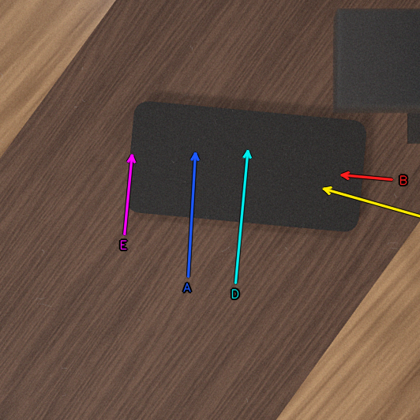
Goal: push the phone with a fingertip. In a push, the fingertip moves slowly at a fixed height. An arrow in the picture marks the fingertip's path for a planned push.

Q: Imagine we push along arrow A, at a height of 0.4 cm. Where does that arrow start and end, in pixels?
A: From (188, 276) to (195, 153)

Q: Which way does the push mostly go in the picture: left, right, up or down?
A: up

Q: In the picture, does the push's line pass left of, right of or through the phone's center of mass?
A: Left of it

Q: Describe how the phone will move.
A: It slides, and turns clockwise by about 30° (seen from above).
